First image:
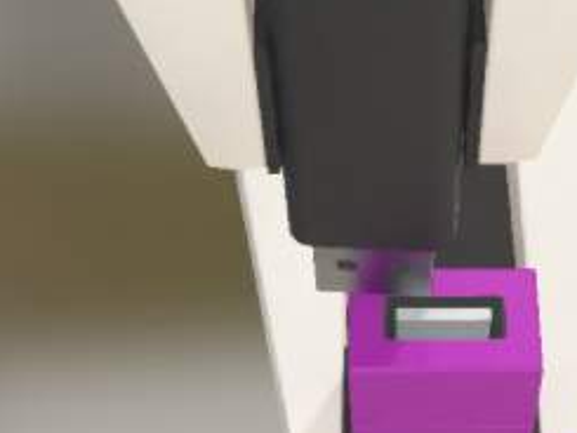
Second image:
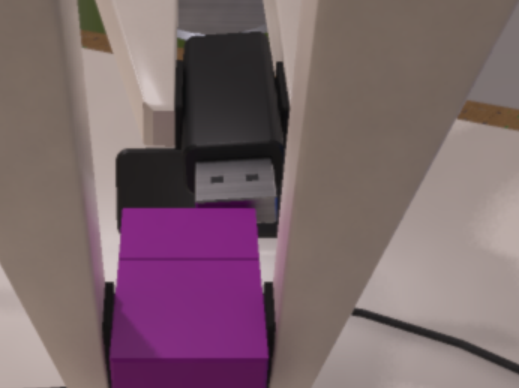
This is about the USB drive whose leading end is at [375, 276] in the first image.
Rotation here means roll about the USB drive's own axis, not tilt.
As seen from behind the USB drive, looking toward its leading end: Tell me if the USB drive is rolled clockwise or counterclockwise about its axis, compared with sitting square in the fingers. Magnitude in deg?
clockwise, 5°

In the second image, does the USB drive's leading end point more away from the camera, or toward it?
toward
